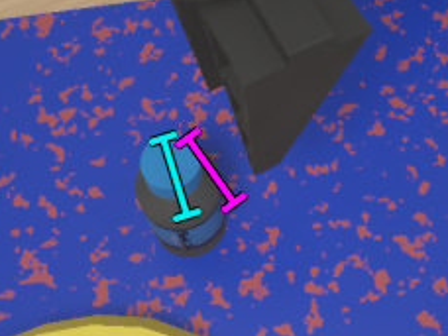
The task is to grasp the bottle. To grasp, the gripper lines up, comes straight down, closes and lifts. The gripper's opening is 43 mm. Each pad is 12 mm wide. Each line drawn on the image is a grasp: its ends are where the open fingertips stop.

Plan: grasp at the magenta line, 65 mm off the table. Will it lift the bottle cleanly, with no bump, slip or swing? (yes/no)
no
